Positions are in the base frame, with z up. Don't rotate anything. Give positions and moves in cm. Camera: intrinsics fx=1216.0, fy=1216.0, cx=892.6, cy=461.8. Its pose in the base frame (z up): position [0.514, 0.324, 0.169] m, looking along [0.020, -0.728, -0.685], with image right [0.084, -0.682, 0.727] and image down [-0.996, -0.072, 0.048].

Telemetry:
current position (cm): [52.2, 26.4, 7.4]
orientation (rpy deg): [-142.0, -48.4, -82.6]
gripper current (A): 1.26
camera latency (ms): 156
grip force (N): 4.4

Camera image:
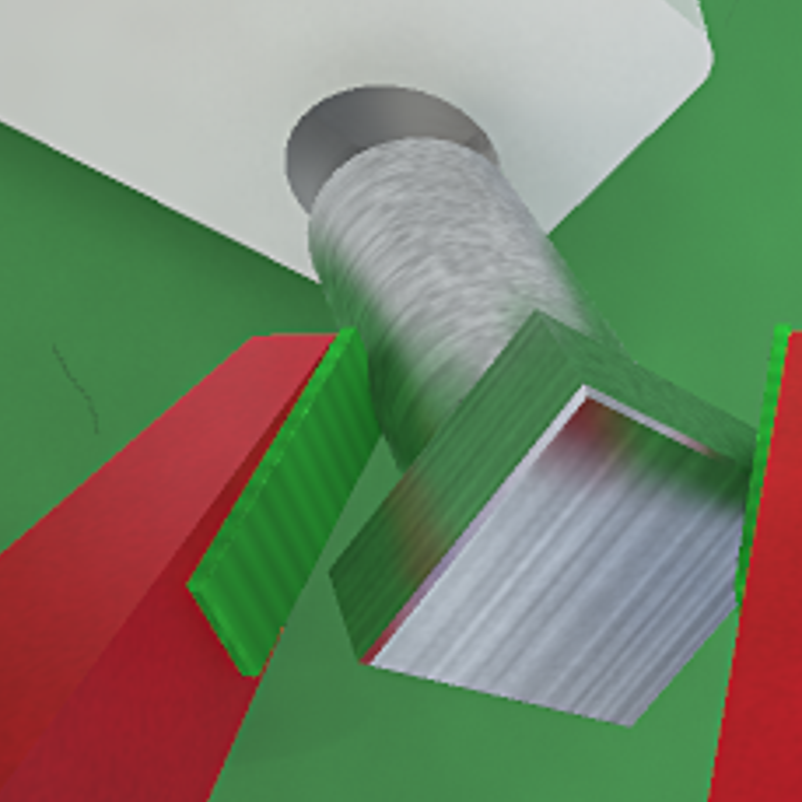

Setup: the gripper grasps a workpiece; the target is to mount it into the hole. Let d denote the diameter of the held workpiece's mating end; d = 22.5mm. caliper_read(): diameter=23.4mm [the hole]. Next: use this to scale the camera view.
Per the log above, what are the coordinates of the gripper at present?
[52.2, 26.4, 7.4]

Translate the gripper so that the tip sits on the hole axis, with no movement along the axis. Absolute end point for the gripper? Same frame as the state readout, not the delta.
[52.1, 26.5, 7.2]

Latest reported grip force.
4.4 N
